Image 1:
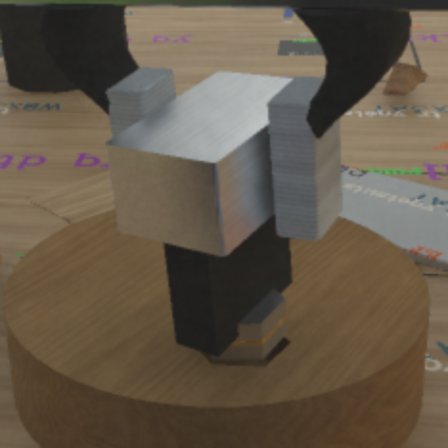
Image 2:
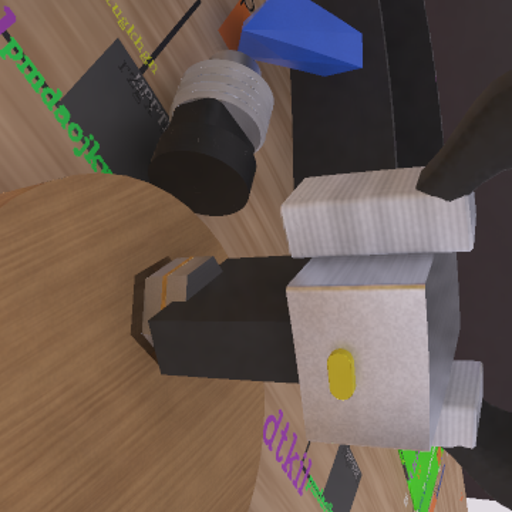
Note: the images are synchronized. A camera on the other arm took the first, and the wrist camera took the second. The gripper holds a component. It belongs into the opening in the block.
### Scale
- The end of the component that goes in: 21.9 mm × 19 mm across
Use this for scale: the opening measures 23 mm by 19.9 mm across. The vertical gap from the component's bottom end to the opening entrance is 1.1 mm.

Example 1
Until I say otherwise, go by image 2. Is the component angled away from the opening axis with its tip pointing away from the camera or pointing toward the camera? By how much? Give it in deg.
Toward, 5 degrees
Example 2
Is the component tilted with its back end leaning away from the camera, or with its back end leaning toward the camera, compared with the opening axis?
Away
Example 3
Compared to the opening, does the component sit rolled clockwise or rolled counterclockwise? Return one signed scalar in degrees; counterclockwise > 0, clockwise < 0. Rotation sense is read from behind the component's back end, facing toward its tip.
0
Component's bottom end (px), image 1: [238, 336]
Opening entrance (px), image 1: [239, 340]
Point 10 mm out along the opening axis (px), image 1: [239, 302]
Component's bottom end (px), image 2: [169, 311]
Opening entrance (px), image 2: [164, 310]
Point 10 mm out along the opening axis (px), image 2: [204, 310]
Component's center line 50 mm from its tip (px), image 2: [418, 311]
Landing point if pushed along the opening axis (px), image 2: [164, 311]
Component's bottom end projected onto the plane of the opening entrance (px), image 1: [238, 340]
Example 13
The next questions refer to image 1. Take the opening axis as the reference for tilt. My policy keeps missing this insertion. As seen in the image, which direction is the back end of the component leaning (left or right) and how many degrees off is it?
Left, 4 degrees
